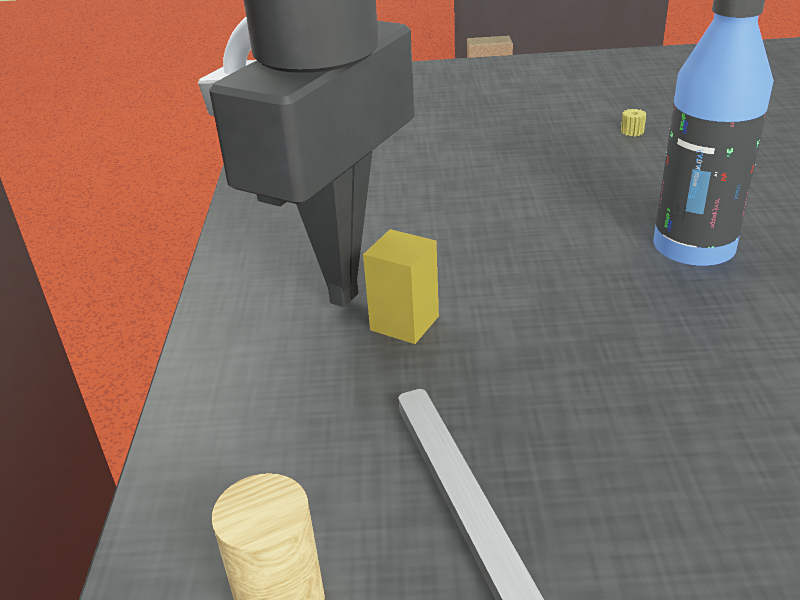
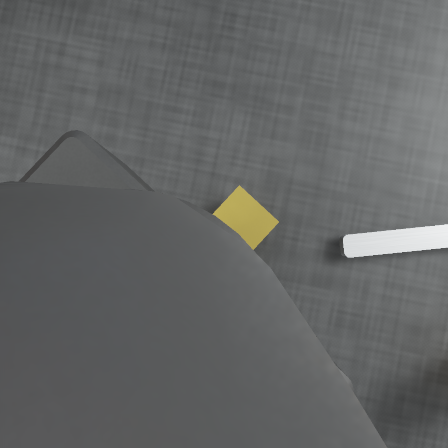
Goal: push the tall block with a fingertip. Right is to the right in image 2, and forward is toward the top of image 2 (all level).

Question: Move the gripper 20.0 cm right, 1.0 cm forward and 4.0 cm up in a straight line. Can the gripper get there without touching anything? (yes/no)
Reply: no
